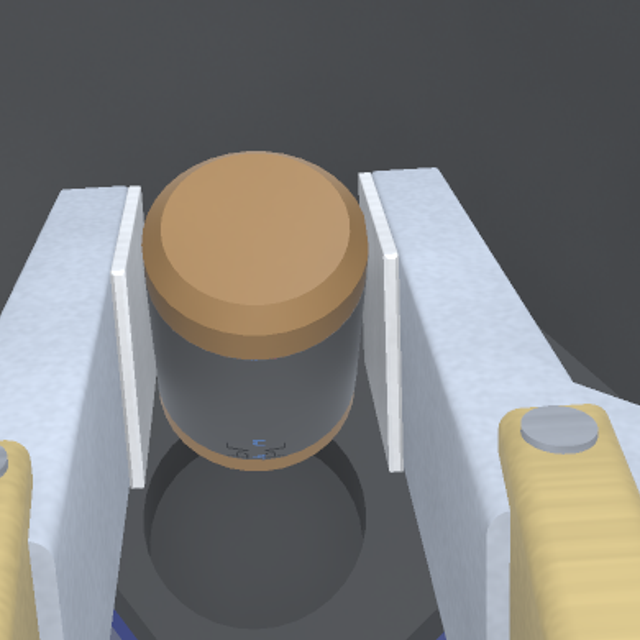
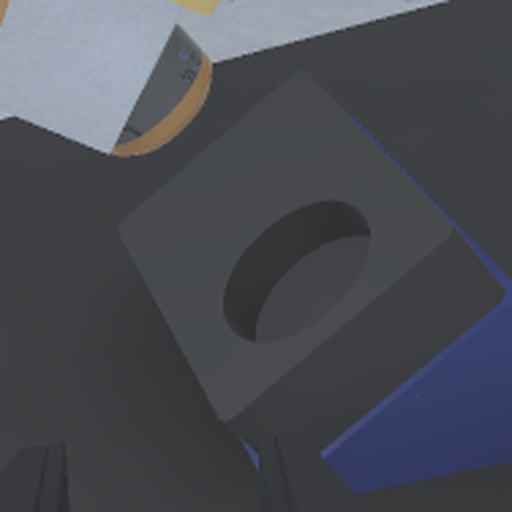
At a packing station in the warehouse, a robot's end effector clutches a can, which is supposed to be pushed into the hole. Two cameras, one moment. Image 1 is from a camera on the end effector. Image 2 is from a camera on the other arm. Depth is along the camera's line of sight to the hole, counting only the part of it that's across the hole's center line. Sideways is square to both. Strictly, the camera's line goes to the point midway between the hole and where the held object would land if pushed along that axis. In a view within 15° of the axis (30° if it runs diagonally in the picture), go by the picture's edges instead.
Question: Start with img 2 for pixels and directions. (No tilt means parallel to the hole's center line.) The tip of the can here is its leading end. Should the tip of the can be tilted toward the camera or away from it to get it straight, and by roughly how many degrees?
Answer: Away from the camera, 3°

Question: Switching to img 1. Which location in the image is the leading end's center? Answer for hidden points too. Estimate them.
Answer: (256,388)

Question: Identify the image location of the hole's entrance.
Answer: (254,512)

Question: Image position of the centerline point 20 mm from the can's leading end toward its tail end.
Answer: (255,289)

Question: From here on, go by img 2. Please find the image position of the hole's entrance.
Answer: (294,269)

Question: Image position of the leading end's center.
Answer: (166,111)

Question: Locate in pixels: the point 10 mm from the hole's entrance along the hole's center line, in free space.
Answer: (264,236)

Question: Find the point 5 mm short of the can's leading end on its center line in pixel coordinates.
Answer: (146,91)

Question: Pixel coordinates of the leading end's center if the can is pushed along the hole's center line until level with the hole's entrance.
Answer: (304,262)

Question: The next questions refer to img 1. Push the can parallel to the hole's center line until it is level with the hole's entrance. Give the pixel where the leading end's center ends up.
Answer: (262,525)
